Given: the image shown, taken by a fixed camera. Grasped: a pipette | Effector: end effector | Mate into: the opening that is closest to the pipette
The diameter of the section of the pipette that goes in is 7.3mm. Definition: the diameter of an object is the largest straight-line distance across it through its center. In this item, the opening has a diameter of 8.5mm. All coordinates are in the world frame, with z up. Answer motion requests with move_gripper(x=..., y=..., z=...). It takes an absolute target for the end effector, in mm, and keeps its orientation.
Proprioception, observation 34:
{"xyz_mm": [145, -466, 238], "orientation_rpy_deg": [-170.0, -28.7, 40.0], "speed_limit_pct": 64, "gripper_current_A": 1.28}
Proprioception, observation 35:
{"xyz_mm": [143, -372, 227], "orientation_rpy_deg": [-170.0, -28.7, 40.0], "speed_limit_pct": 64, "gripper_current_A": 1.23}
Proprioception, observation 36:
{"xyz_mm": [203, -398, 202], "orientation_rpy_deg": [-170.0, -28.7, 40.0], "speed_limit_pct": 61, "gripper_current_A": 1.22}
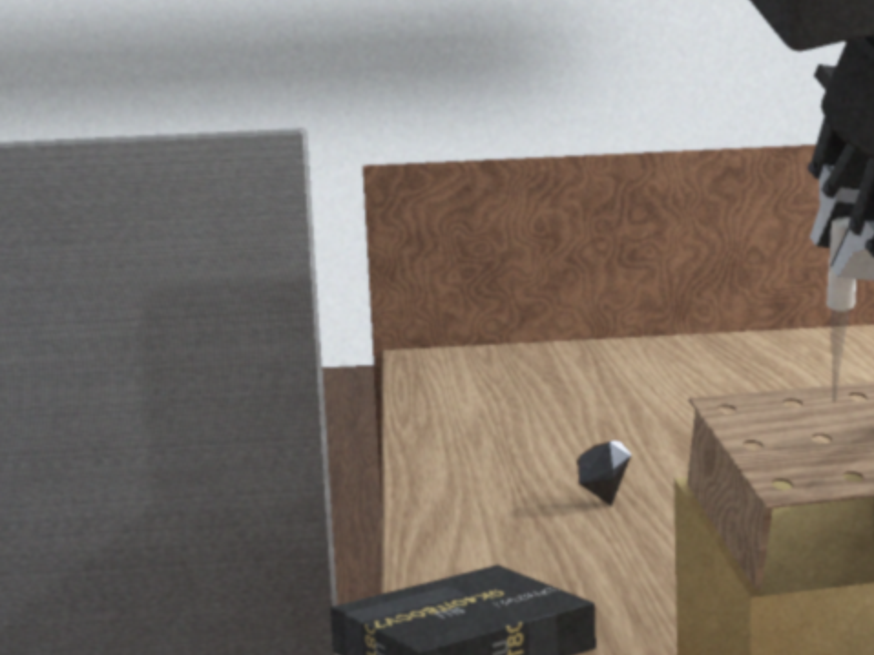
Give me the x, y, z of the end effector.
[203, -398, 202]
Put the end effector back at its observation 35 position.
move_gripper(x=143, y=-372, z=227)
